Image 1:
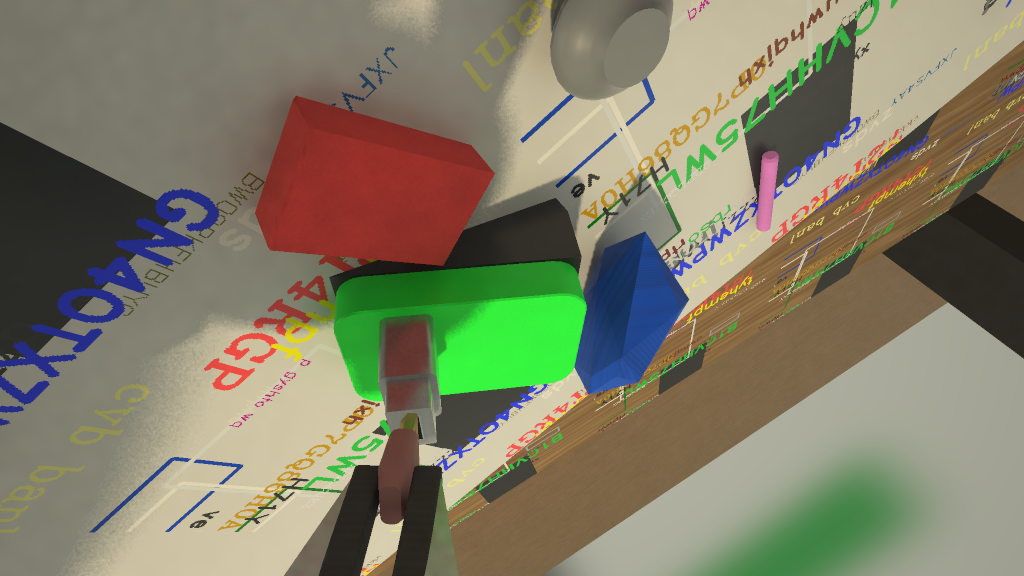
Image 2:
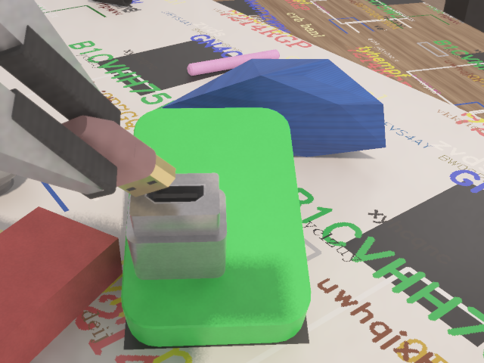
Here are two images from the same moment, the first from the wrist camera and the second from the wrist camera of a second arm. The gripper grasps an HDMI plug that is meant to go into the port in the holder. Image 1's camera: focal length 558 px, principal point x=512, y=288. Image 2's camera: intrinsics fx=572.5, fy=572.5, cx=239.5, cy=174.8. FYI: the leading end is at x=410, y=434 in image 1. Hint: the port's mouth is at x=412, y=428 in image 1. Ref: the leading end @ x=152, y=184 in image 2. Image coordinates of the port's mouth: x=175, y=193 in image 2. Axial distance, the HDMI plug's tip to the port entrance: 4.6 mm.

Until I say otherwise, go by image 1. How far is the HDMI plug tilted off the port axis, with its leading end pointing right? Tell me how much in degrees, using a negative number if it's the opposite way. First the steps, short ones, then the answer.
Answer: Leading end at x=410, y=434
20 mm back along its center line: x=397, y=480
If it were straight, that would be at x=411, y=507
The difference has a component of 13.5 px left
At about 4.09 px/mm, that's 13.5 / 4.09 = 3.3 mm
Its tail end leans asin(3.3 / 20) = 9° that way, so its leading end points right
So: 9
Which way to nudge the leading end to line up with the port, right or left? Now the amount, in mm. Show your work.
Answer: Leading end at x=410, y=434, port at x=412, y=428
Gap along the axis ≈ 4.6 mm
Pushed straight in, it lands at x=409, y=419
Its miss has a component of 2.1 px left
Scale that way ≈ 3.54 px/mm
Offset = 2.1 / 3.54 = 0.6 mm
So: right, 0.6 mm
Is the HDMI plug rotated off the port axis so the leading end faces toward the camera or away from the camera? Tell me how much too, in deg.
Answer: away, 31°
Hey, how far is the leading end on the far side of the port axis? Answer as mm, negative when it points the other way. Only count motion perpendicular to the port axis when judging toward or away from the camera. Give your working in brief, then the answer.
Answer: Image 1: leading end at x=410, y=434, port at x=412, y=428
Image 2: leading end at x=152, y=184, port at x=175, y=193
Let g be the gap along the axis, d the offset away from image 1's camera, and s the offset to the right in image 1
s ≈ -0.6 mm
In image 1 it looks 1.7 mm out along the axis: 0.89 g + 0.46 d = 1.7
In image 2 it looks -5.3 mm across the axis (right is positive): 0.98 d + 0.18 s = -5.3
Solving: g = 4.6 mm, d = -5.3 mm
So: -5.3
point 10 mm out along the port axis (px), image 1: x=413, y=461
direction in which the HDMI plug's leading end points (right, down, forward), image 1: [-0.02, -0.31, 0.95]
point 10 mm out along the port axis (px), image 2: x=173, y=170
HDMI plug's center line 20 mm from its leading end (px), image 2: x=97, y=149
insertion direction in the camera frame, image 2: [-0.04, 0.58, 0.81]
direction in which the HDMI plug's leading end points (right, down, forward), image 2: [0.48, 0.39, 0.79]
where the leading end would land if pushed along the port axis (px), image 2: x=154, y=194
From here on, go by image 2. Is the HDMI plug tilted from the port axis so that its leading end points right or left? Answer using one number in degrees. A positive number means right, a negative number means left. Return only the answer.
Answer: 32
